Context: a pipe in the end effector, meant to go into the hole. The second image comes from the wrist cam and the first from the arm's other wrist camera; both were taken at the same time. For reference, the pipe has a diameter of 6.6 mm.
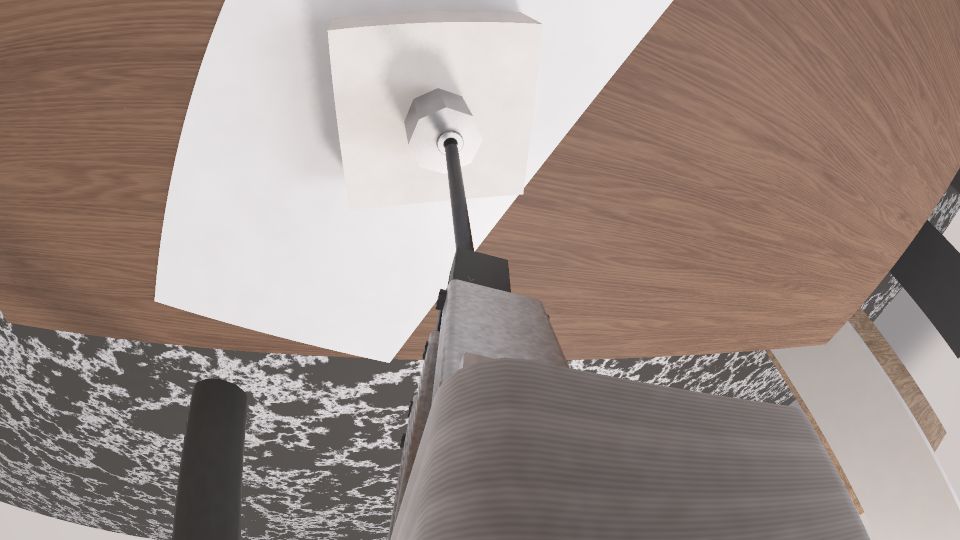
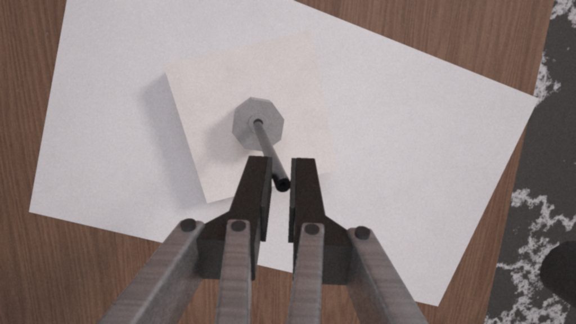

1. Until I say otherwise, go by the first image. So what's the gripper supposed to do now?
Tilt the pipe's tail end 6° right, pivoting on its tip. Shift the pipe 0.8 mm away from the camera. Then push it straight in.
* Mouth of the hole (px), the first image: [450, 144]
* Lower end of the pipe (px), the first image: [451, 149]
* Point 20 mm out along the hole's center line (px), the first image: [457, 162]
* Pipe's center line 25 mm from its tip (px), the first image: [455, 175]
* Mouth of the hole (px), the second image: [258, 123]
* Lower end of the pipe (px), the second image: [257, 126]
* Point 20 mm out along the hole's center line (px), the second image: [259, 127]
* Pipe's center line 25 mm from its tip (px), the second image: [261, 135]
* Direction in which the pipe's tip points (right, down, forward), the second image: [-0.18, -0.34, 0.92]
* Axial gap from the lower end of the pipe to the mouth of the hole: 7.5 mm
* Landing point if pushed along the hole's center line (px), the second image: [257, 124]
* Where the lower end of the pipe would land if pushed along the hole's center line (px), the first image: [449, 143]
